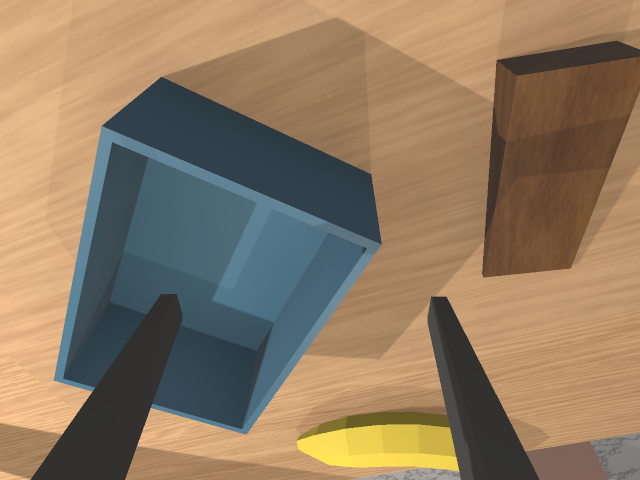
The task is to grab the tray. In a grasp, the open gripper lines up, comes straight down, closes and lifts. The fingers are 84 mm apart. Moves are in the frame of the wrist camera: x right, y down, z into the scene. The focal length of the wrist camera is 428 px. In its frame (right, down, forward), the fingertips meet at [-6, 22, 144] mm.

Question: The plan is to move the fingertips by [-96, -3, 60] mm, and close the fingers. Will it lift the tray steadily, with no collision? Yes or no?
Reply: Yes
